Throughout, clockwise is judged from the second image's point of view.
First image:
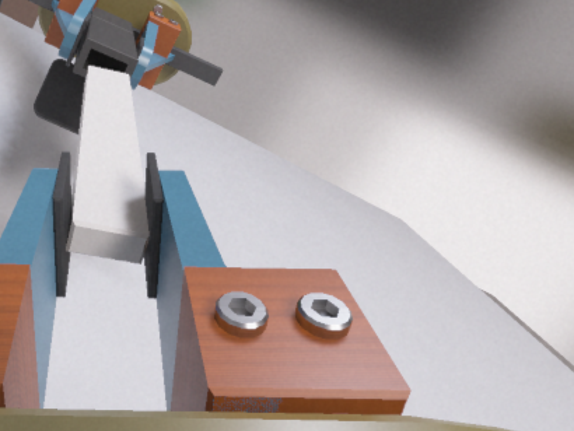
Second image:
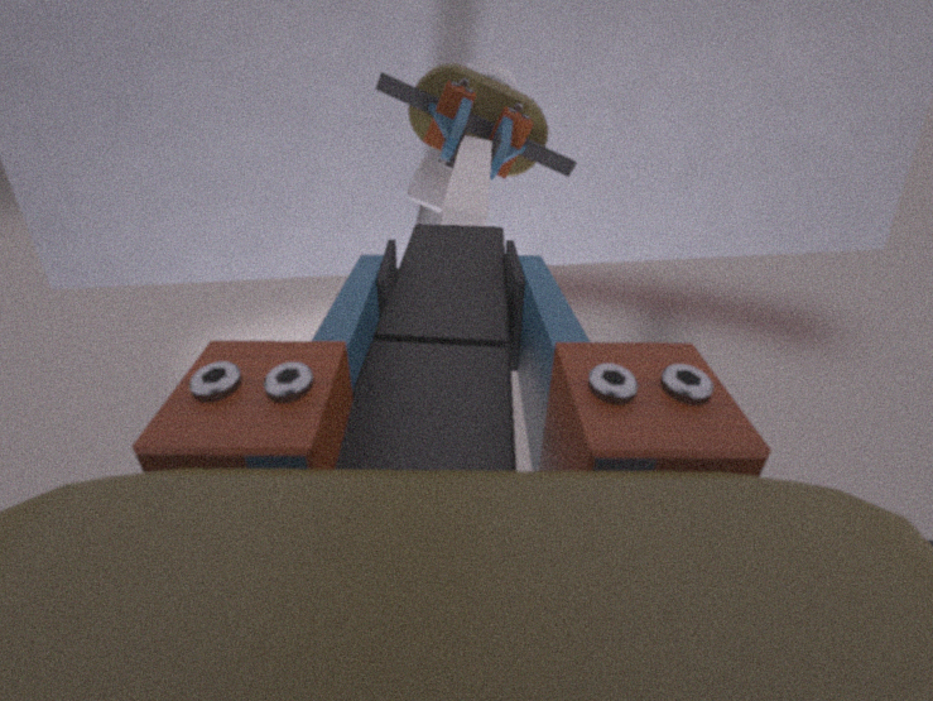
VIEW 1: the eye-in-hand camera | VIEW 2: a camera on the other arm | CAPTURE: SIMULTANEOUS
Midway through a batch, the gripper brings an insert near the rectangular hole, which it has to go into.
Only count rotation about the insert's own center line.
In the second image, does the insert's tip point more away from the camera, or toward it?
toward
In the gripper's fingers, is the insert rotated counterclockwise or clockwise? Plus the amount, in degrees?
counterclockwise, 12 degrees
